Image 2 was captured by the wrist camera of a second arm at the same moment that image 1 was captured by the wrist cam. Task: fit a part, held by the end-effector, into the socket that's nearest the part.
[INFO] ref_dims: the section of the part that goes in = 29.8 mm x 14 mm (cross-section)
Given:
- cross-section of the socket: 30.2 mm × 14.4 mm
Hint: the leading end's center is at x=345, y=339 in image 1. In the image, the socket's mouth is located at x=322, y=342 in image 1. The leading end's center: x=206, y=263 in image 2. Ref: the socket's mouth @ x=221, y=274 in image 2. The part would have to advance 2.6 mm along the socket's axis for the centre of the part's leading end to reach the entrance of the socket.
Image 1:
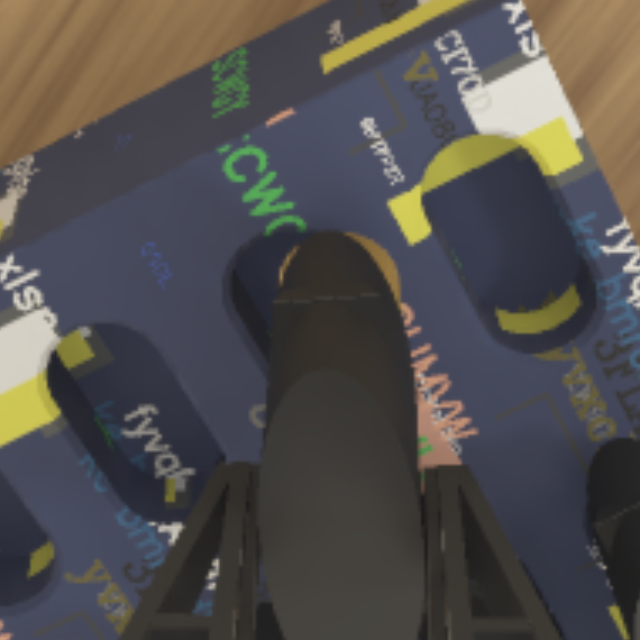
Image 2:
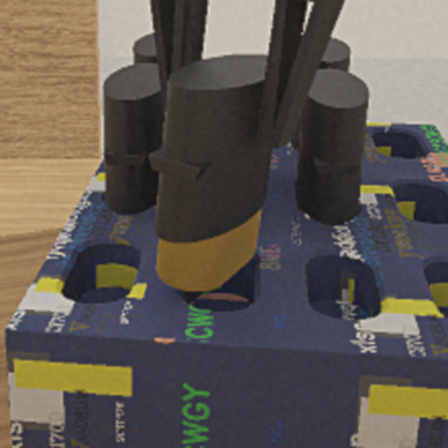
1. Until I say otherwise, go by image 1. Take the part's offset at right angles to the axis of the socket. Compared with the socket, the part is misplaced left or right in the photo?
Right
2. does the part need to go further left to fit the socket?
yes
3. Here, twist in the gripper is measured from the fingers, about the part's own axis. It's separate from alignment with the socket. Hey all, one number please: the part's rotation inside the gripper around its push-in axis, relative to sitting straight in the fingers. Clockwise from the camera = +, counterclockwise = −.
-6°
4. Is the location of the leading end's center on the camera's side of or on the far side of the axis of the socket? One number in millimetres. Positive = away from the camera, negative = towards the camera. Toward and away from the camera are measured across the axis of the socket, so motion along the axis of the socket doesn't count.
-1.3
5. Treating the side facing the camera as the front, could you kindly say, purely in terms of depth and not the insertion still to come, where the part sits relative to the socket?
In front of it
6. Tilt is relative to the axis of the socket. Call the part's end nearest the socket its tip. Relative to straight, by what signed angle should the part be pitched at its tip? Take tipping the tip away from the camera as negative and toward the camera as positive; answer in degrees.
-2°
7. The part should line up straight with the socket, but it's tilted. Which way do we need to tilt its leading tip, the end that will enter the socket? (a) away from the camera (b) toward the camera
a
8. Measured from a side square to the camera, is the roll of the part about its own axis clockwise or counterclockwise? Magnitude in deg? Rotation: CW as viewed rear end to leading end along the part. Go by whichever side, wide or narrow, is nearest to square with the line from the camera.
6 deg counterclockwise
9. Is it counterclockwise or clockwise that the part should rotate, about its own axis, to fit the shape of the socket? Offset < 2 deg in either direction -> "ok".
Counterclockwise
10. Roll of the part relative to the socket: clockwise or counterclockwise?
Clockwise
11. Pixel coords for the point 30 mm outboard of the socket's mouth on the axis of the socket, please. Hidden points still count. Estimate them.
x=338, y=473
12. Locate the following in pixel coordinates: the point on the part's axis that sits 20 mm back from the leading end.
x=344, y=431
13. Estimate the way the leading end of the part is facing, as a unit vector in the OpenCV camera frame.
[0.00, -0.50, 0.87]
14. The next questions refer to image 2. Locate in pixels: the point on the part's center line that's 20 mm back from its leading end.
x=218, y=173
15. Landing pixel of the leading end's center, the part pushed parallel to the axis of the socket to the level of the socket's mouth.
x=206, y=274
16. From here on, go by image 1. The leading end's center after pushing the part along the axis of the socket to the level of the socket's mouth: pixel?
x=343, y=329
